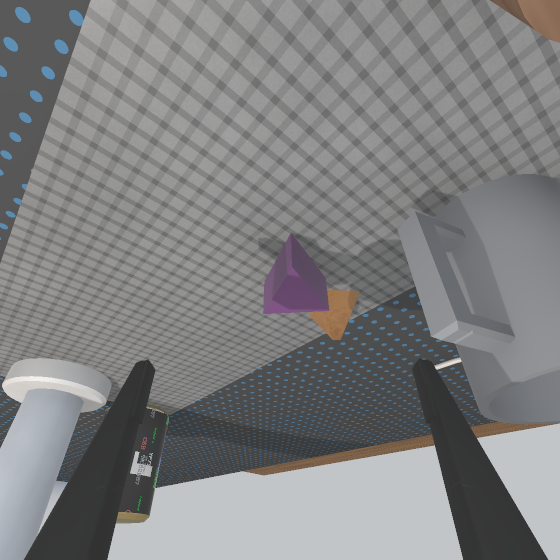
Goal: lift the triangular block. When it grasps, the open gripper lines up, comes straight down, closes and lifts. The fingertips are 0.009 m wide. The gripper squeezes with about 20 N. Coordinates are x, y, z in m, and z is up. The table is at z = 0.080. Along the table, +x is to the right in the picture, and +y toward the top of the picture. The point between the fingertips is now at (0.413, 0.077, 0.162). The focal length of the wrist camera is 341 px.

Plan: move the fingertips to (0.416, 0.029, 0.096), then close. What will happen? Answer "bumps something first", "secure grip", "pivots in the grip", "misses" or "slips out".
secure grip

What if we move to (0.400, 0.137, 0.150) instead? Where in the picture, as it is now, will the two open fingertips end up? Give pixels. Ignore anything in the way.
(48, 224) and (423, 222)

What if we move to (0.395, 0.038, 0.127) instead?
(154, 335) and (341, 334)

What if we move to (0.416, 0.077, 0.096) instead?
(189, 242) and (388, 241)

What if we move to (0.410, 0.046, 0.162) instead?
(164, 394) and (385, 393)

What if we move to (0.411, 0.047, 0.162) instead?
(168, 393) and (390, 393)

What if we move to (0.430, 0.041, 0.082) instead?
(228, 268) and (392, 267)

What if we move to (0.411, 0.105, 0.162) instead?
(121, 326) and (435, 324)
